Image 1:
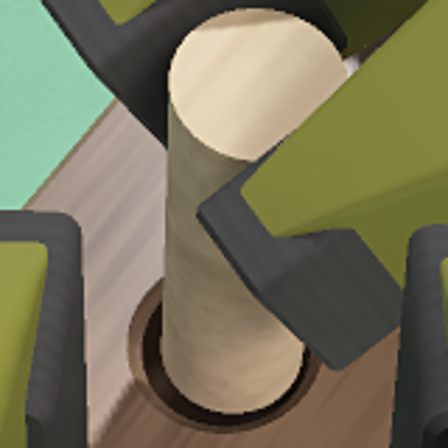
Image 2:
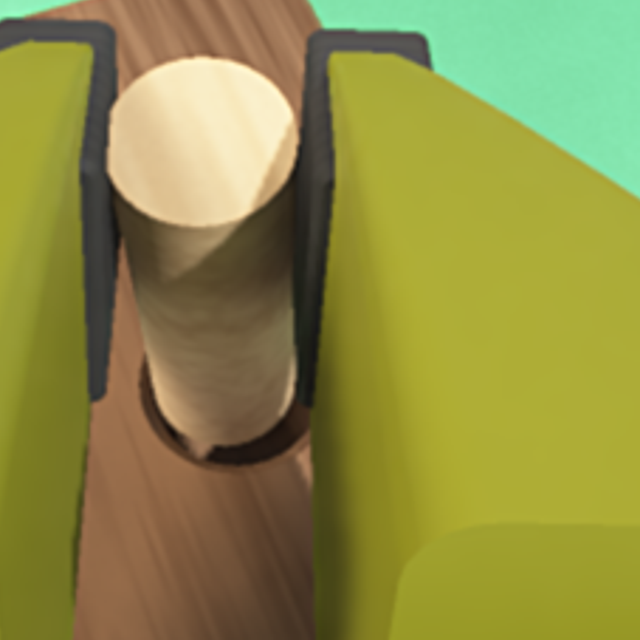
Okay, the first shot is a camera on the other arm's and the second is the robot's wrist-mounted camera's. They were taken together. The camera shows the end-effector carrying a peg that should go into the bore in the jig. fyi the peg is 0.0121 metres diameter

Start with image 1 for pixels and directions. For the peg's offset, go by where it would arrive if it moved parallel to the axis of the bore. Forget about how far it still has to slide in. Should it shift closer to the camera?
No
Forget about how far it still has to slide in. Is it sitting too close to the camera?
Yes
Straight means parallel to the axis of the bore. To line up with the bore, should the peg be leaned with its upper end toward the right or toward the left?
Its upper end should be leaned toward the left.
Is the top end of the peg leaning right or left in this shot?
Right.
